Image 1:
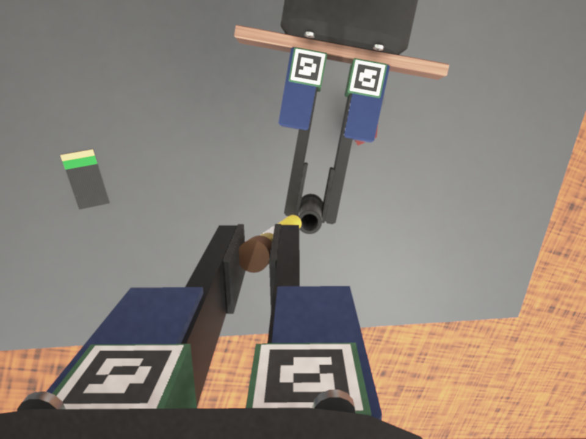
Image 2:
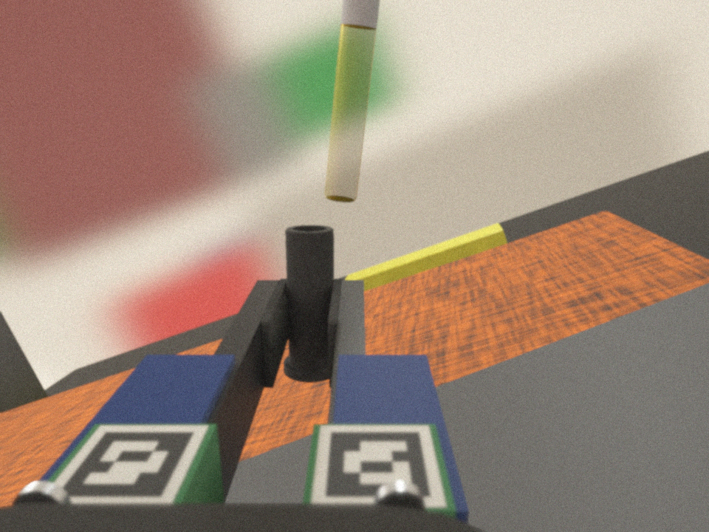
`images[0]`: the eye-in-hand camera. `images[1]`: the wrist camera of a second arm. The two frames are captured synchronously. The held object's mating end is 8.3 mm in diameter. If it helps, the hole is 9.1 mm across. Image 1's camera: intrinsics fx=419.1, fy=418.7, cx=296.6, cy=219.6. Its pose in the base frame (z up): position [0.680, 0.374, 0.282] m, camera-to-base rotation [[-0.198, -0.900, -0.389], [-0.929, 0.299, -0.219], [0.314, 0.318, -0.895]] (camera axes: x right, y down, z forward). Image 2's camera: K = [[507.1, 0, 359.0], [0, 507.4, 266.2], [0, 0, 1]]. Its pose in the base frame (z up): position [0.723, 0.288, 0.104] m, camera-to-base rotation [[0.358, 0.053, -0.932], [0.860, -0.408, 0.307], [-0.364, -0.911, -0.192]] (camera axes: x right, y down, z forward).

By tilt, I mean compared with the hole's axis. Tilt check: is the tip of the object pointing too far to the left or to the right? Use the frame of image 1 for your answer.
right
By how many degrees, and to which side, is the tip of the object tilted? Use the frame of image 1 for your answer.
5° to the right
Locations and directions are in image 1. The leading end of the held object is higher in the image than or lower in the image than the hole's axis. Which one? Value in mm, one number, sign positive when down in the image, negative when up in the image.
-1.5
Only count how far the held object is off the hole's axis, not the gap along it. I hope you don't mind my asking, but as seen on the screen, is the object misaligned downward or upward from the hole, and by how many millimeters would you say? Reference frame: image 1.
Upward, 1.5 mm
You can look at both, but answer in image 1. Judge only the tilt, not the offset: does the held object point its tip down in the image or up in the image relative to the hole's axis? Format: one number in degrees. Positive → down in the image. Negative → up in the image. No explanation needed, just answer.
7
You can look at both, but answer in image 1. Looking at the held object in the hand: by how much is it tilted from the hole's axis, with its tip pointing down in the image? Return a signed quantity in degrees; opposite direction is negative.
7
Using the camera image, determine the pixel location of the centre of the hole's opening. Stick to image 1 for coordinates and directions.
(309, 222)
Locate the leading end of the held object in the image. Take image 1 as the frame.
(293, 223)
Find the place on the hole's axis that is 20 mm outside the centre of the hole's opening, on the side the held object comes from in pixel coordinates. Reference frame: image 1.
(308, 232)
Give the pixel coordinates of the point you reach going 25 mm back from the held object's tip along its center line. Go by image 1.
(284, 230)
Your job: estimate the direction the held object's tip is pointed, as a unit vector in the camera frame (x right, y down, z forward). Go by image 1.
[0.14, -0.12, 0.98]
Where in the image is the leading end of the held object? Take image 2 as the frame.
(340, 198)
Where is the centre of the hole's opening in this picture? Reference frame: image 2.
(309, 228)
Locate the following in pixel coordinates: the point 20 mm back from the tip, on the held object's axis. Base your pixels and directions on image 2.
(348, 118)
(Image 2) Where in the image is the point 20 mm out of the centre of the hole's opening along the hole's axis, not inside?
(308, 150)
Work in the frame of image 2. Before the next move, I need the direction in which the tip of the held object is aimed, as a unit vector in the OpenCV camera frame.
[-0.12, 0.93, 0.34]
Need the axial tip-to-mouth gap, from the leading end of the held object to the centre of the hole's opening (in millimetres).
7.8
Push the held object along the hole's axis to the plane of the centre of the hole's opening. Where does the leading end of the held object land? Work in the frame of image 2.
(340, 228)
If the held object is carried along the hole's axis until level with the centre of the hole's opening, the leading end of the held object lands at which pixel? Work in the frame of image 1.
(294, 219)
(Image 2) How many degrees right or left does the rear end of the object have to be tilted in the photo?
6° left.
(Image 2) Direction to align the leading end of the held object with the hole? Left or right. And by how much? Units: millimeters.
8.0 mm left
